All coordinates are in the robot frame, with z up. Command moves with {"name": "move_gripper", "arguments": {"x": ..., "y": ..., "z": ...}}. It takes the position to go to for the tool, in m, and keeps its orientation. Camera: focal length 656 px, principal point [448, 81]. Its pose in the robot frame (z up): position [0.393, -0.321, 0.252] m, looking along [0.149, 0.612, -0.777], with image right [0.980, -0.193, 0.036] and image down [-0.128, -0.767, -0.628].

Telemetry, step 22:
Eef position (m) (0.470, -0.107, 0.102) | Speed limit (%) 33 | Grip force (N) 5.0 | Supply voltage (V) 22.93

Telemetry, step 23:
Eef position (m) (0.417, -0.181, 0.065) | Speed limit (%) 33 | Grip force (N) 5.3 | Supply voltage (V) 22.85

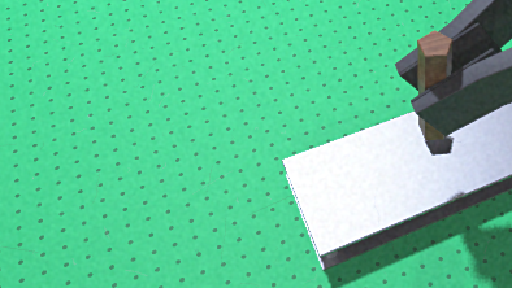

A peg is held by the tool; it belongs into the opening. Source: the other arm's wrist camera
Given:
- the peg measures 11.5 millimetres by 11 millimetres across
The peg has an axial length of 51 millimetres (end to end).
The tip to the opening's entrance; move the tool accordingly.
{"name": "move_gripper", "arguments": {"x": 0.422, "y": -0.169, "z": 0.035}}
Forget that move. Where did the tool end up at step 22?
(0.470, -0.107, 0.102)
